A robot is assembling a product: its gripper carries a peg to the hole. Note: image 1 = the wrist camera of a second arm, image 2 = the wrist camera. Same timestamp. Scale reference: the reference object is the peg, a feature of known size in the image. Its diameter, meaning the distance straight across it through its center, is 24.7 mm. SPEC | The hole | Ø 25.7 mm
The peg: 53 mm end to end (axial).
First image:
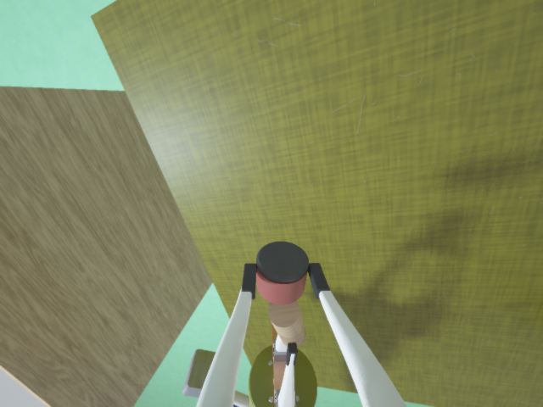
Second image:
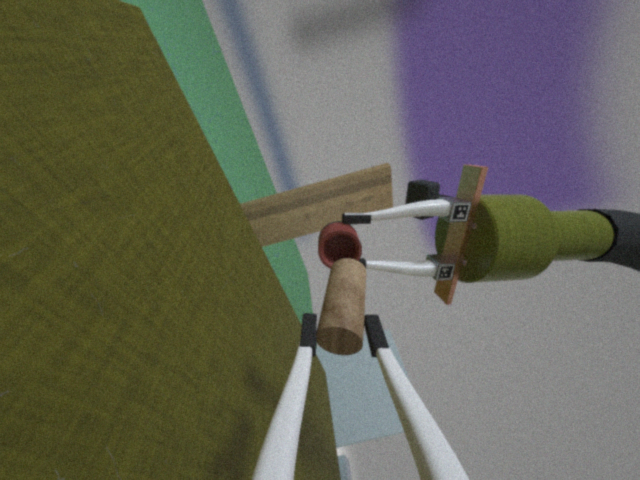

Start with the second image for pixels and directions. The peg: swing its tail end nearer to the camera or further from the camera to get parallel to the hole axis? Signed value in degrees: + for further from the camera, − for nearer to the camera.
-11

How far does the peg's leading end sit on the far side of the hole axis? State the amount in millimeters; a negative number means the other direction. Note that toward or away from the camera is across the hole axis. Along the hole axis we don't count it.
+4.4

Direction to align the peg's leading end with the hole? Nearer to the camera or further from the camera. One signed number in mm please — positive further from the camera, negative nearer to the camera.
-4.4

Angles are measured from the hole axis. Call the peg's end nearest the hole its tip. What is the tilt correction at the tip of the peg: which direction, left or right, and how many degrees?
Left, 13°

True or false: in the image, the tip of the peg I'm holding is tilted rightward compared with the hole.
True
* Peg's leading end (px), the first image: (283, 309)
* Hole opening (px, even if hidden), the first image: (280, 282)
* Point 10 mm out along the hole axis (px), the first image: (279, 291)
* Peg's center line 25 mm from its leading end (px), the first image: (288, 321)
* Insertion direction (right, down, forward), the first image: [0.03, -0.86, -0.51]
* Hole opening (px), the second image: (340, 251)
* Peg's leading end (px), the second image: (348, 272)
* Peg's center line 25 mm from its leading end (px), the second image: (344, 300)
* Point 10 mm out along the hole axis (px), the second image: (341, 256)
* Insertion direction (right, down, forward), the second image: [0.00, -0.37, 0.93]
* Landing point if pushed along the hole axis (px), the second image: (344, 255)
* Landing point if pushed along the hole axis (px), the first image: (286, 286)

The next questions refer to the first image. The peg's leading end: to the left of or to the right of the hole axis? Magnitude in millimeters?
4.1 mm right

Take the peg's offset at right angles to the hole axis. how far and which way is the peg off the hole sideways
4.1 mm right

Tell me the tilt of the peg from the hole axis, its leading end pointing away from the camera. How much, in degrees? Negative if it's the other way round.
-13

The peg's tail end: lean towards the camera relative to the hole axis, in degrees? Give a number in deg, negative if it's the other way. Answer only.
-13
